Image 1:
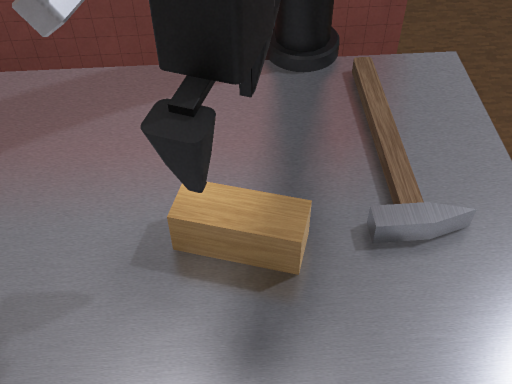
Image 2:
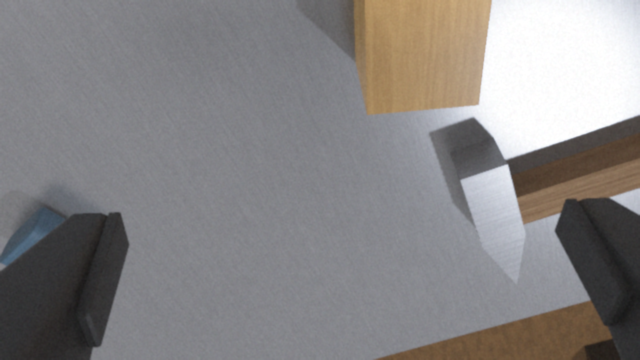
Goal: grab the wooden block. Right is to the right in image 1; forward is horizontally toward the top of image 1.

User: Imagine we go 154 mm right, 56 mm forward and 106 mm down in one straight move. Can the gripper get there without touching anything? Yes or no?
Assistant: Yes
